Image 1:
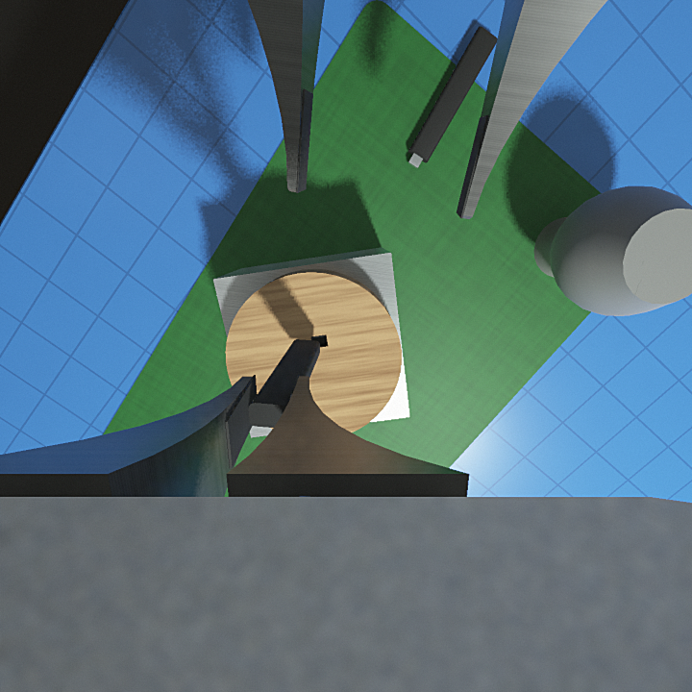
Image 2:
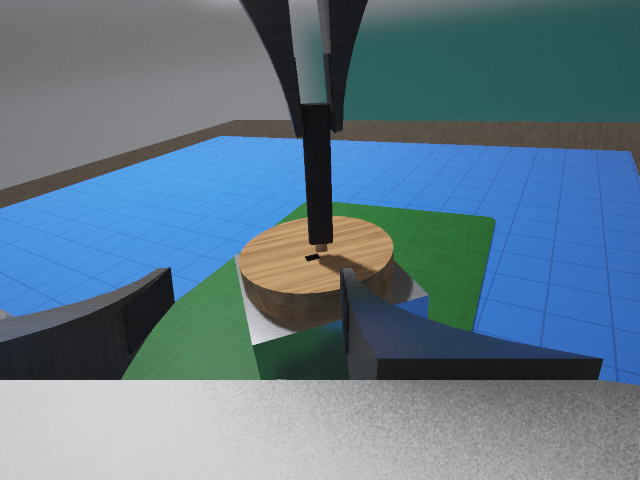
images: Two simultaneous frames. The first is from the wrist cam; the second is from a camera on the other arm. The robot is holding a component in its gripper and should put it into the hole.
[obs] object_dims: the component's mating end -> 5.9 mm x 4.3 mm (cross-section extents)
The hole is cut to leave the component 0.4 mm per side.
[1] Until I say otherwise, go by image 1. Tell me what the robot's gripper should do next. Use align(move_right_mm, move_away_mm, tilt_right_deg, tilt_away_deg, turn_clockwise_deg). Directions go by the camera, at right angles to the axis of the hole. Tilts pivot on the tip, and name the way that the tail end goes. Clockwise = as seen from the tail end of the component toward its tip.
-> align(4.6, -2.0, 3, -1, -12)
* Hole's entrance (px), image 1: (319, 341)
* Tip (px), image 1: (308, 344)
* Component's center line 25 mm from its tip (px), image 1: (298, 362)
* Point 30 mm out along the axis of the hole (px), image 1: (314, 362)
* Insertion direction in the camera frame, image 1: [0.00, -0.28, 0.96]
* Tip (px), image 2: (321, 250)
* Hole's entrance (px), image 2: (312, 257)
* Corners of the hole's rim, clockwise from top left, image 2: (305, 256), (317, 253), (320, 258), (307, 261)
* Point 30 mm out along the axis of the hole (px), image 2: (305, 203)
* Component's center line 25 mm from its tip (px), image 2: (319, 204)
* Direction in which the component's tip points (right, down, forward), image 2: [0.04, 0.89, 0.45]
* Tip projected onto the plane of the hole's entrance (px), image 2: (321, 255)
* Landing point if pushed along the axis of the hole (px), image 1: (308, 342)
